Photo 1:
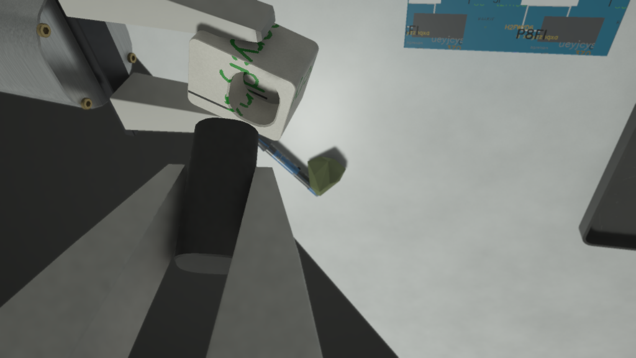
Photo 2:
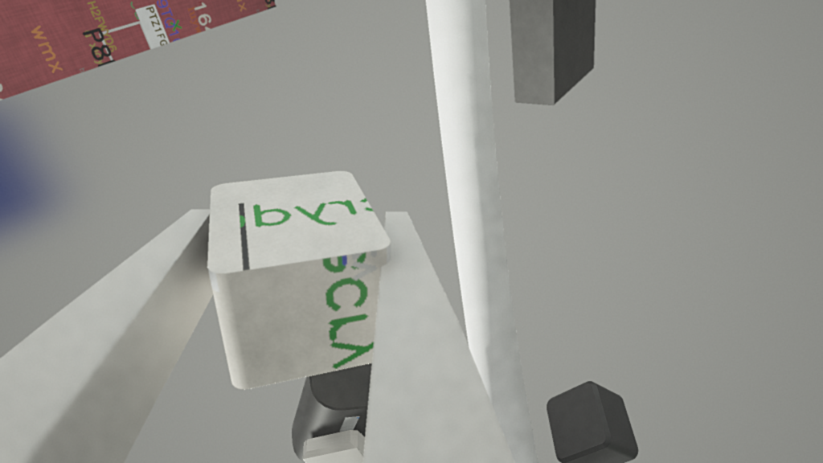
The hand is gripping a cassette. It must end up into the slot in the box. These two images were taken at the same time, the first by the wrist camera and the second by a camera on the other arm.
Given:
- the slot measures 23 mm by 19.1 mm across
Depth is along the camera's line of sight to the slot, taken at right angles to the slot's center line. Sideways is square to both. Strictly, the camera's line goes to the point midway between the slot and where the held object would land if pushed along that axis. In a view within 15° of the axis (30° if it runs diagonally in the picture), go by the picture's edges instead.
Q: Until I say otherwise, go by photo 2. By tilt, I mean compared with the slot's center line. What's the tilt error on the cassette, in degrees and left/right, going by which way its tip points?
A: 12° right
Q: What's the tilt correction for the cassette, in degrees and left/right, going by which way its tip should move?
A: 12° left
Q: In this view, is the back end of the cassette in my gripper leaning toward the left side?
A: Yes
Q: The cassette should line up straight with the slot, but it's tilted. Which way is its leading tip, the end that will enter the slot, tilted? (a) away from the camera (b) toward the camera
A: b
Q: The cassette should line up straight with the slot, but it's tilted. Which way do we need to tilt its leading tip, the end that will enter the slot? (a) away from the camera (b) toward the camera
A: a
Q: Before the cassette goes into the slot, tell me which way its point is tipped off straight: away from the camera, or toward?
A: Toward
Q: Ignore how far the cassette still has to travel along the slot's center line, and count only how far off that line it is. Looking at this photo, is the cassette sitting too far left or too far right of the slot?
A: It's sitting too far right.
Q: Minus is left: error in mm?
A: 10.8 mm
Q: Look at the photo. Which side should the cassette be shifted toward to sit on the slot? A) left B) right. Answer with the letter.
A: A
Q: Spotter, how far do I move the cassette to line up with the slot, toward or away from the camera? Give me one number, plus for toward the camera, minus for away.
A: +3.9 mm
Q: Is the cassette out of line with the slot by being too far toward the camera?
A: No
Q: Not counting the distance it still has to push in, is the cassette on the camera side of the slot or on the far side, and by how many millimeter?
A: On the far side, 3.9 mm.
